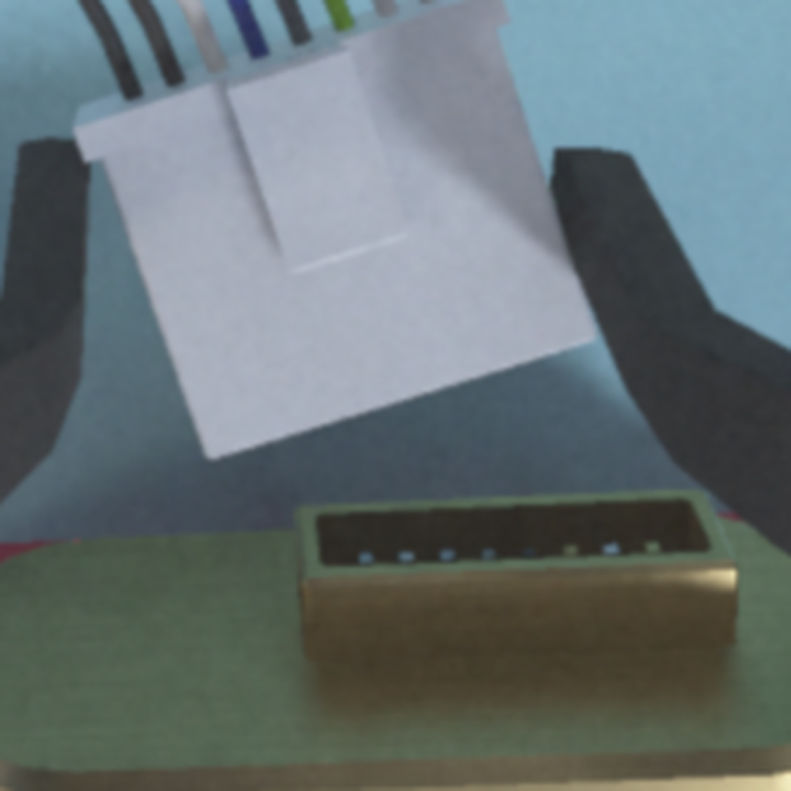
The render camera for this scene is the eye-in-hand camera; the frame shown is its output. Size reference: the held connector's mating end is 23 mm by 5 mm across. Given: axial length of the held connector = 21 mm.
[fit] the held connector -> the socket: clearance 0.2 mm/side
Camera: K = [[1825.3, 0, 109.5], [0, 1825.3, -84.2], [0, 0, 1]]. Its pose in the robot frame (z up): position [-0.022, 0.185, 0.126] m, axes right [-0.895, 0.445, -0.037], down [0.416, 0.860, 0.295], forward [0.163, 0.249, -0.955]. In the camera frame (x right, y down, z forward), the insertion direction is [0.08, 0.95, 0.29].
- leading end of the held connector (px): [396, 385]
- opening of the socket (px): [508, 532]
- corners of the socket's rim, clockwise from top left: [313, 513], [690, 497], [714, 552], [320, 568]
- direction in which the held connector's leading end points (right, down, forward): [0.33, 0.94, 0.11]
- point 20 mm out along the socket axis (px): [504, 238]
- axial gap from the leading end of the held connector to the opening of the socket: 13.2 mm
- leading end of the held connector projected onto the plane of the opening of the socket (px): [403, 579]

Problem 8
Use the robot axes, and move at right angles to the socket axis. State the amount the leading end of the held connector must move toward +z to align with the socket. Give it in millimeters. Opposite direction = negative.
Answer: -4.1

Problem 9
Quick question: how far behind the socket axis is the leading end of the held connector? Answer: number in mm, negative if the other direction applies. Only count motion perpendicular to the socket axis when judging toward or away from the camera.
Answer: -4.9

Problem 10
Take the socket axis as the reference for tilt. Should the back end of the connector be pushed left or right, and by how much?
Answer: Right, 16°

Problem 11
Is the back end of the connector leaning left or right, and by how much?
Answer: Left, 16°

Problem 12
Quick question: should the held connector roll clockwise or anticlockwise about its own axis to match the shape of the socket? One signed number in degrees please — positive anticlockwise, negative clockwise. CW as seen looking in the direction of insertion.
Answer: -1

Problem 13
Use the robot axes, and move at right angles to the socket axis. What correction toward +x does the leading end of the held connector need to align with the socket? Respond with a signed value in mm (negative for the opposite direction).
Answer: -6.4

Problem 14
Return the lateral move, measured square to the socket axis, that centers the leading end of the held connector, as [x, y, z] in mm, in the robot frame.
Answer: [-6.4, 2.6, -4.1]

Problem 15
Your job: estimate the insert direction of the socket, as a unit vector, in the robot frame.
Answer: [0.38, 0.93, 0.00]

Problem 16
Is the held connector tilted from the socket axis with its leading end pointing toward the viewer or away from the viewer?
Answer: toward

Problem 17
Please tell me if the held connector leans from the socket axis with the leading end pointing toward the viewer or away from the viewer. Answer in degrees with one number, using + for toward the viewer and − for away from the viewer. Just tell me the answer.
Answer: +8

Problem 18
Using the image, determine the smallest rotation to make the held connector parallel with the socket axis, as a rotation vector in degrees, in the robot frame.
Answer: [-9, 4, -15]

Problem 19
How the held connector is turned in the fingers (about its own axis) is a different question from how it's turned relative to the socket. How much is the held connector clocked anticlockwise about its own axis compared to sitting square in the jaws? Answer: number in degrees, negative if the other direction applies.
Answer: -2

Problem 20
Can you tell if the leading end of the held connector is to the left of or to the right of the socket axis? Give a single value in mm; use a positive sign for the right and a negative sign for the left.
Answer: -6.3
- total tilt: 18 degrees
